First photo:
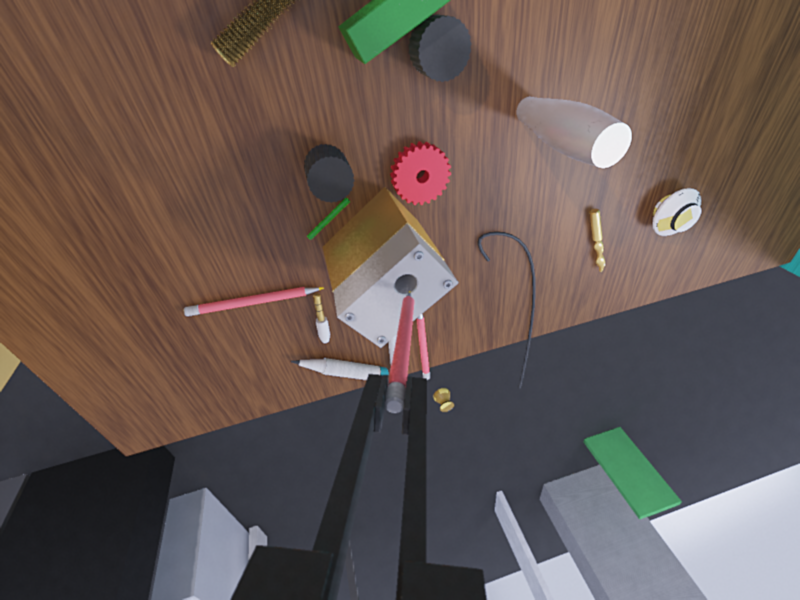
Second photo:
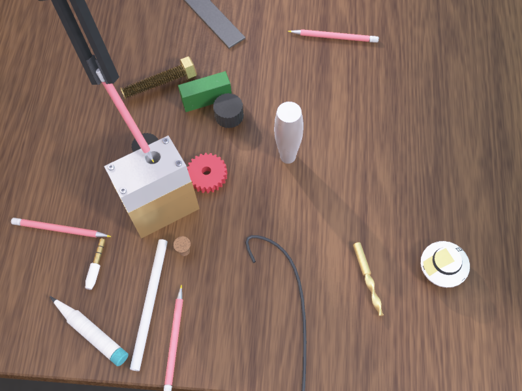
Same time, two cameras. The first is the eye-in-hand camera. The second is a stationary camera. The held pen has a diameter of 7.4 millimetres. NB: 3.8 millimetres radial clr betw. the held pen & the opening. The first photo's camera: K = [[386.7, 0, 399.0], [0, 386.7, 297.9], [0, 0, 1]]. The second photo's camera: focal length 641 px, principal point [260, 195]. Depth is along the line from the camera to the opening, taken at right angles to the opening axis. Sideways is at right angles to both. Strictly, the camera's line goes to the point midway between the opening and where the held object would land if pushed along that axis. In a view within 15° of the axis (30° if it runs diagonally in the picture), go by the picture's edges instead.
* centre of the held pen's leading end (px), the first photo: [409, 291]
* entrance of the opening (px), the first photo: [406, 284]
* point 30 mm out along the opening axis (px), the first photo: [418, 312]
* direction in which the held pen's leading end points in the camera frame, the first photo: [0.08, -0.40, 0.92]
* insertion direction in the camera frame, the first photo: [-0.22, -0.56, 0.80]
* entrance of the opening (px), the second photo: [152, 157]
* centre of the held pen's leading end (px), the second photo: [153, 162]
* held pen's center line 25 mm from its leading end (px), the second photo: [142, 143]
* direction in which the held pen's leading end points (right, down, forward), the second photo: [0.30, 0.67, 0.68]
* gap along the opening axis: 0.3 mm
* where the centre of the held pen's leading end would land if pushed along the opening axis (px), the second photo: [153, 162]
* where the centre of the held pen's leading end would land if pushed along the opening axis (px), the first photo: [409, 291]
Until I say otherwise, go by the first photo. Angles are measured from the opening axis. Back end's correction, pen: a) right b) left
a
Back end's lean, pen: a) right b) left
b
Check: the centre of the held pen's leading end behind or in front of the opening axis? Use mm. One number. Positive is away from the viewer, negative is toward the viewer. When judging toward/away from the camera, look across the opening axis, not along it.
+6.0
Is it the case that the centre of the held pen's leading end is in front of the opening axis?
no
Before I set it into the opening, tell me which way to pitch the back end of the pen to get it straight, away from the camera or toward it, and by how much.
Away from the camera by 17°
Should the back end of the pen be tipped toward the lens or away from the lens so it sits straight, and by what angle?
Away from the lens, 17°
